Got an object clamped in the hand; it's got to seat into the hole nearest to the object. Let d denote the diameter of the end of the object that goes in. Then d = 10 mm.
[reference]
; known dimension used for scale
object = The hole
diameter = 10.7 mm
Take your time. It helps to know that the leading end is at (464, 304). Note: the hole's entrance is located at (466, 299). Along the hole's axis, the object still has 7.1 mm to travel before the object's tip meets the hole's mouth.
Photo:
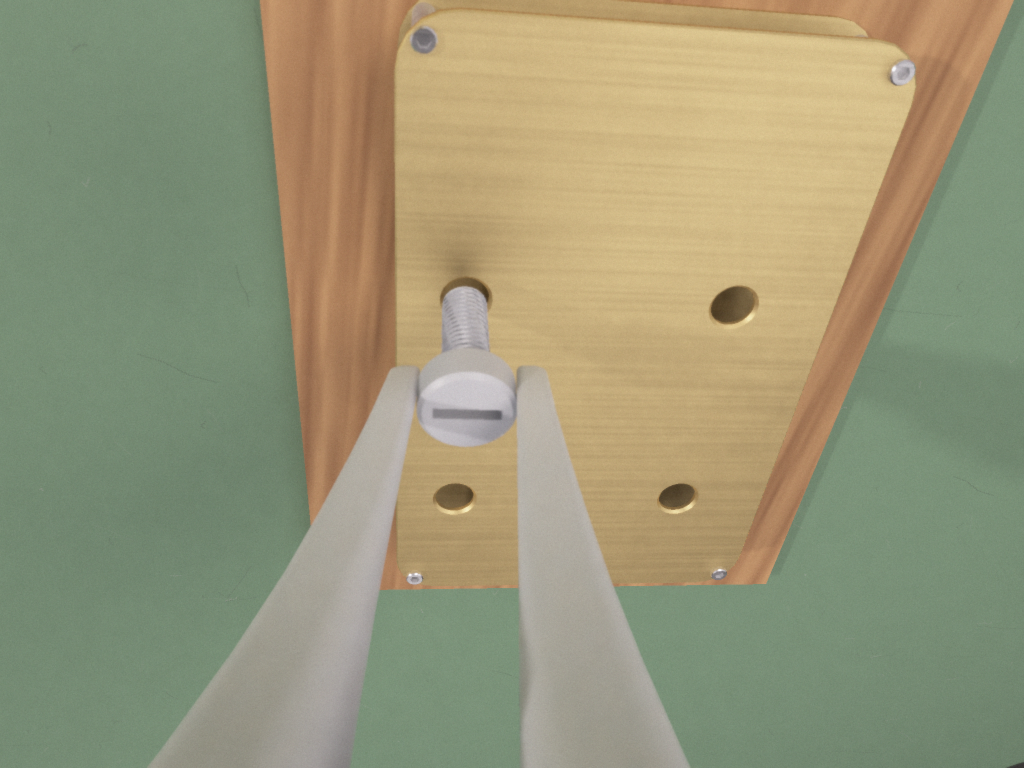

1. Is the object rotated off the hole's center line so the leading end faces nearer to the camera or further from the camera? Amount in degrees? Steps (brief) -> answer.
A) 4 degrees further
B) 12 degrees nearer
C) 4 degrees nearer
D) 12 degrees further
If it were straight, the object would be seen about 31° from end-on
It's seen about 35° from end-on
Its tail end leans 35 - 31 = 4° further from the camera, so its leading end points nearer to the camera
So: C
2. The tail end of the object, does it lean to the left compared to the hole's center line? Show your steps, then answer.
Leading end at (464, 304)
30 mm back along its center line: (466, 393)
If it were straight, that would be at (470, 385)
The difference has a component of 4.1 px to the left
At about 5.24 px/mm, that's 4.1 / 5.24 = 0.8 mm
Its tail end leans asin(0.8 / 30) = 2° that way, so its leading end points to the right
So: yes
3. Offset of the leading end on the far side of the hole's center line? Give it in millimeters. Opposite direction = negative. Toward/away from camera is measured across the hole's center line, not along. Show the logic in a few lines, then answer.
Leading end at (464, 304), hole at (466, 299)
Gap along the axis ≈ 7.1 mm
Pushed straight in, it lands at (463, 287)
Its miss has a component of 12.2 px nearer to the camera
Scale that way ≈ 3.79 px/mm
Offset = 12.2 / 3.79 = 3.2 mm
So: -3.2
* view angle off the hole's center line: 31 degrees
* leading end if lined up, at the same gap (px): (467, 316)
